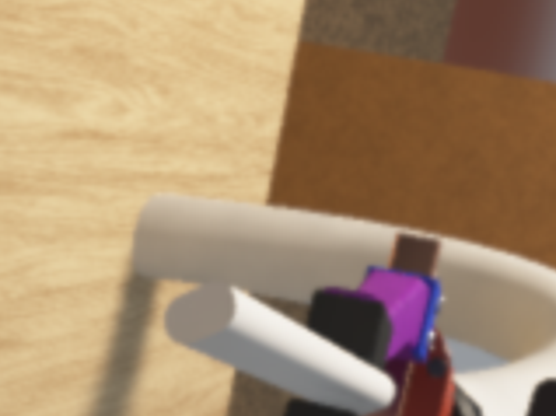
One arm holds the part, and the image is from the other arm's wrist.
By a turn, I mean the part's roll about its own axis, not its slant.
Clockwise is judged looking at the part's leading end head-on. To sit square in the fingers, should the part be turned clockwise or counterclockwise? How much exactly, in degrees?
clockwise, 31°
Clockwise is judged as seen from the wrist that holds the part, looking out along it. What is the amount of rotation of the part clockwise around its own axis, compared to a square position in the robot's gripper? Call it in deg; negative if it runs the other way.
31
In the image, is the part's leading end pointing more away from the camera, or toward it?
toward
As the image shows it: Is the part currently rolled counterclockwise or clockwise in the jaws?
counterclockwise
